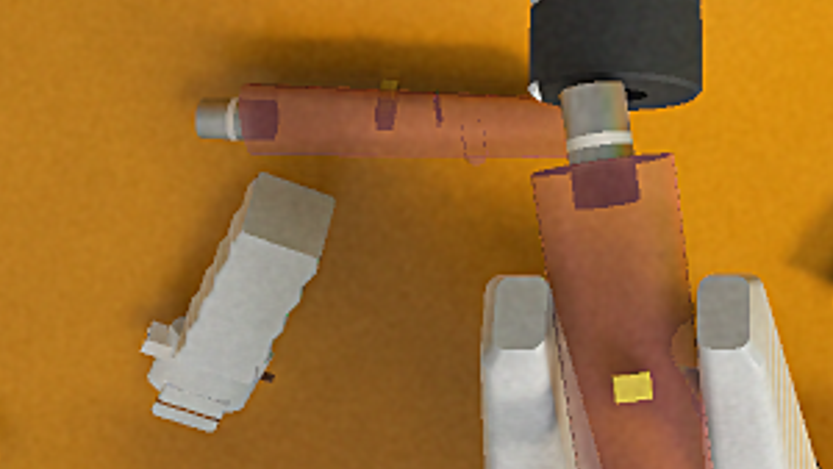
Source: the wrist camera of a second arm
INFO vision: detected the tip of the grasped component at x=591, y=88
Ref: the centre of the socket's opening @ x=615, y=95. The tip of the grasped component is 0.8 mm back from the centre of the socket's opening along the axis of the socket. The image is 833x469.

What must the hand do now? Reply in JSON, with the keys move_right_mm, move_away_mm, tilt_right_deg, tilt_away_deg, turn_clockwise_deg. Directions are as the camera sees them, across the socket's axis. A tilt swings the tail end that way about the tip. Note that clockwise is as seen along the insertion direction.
{"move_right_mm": 1.8, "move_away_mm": 6.8, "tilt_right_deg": -8, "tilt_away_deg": -2, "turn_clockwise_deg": 0}
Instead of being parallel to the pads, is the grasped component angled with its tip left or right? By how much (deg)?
8° left
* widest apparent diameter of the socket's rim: 64 px
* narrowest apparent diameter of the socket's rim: 13 px
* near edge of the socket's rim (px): x=615, y=88
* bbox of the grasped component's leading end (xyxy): [559, 80, 623, 94]
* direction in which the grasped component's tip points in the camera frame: [-0.14, -0.97, 0.22]
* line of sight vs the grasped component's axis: 81°
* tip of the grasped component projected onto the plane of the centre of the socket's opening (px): x=591, y=77
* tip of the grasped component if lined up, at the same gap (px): x=615, y=105
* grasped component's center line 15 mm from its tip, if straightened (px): x=589, y=286
